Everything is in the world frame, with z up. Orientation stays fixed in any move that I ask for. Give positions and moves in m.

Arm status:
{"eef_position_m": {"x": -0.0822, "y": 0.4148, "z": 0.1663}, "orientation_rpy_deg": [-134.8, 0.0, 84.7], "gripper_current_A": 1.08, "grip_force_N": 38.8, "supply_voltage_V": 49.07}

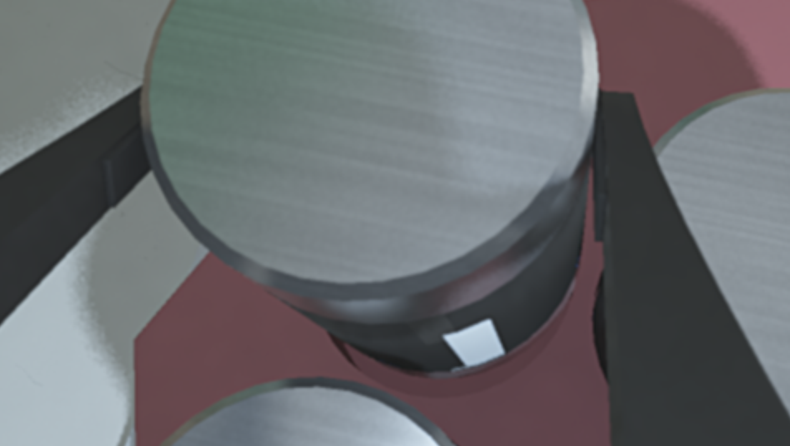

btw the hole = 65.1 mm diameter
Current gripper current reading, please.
1.08 A
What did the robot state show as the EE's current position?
{"x": -0.0822, "y": 0.4148, "z": 0.1663}
